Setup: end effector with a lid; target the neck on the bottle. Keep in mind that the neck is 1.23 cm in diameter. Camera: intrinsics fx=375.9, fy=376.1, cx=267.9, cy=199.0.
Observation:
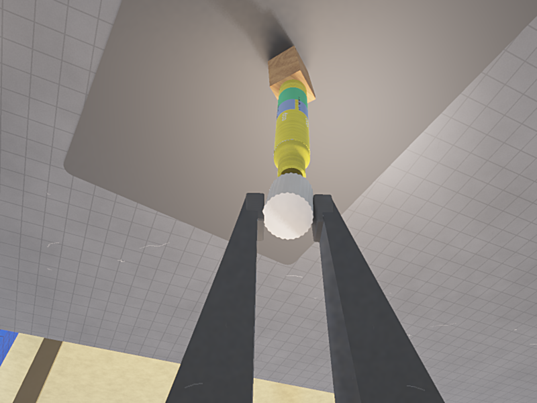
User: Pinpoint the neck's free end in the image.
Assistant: [291, 177]
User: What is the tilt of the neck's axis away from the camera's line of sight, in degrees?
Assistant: 37.6
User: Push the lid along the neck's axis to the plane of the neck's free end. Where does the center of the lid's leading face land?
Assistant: [291, 179]
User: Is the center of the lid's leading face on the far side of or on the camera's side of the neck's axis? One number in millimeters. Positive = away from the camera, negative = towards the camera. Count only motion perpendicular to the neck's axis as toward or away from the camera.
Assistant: +1.3
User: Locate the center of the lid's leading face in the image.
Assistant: [291, 193]
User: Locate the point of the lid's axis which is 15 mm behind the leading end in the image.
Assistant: [289, 207]
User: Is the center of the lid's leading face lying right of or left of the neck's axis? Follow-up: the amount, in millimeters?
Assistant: 0.0 mm
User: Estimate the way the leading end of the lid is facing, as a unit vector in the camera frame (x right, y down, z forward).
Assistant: [0.11, -0.35, 0.93]
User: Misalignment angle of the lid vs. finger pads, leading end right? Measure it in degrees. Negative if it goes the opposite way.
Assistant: +6.9
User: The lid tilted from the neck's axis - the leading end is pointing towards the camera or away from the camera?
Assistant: away
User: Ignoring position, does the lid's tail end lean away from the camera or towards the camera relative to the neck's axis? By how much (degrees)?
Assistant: 20.4° towards
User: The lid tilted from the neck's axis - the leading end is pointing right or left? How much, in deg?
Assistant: 2.7° right
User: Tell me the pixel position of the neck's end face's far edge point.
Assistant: [291, 188]
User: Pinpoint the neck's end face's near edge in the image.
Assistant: [291, 165]
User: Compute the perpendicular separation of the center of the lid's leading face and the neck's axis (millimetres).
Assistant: 1.3
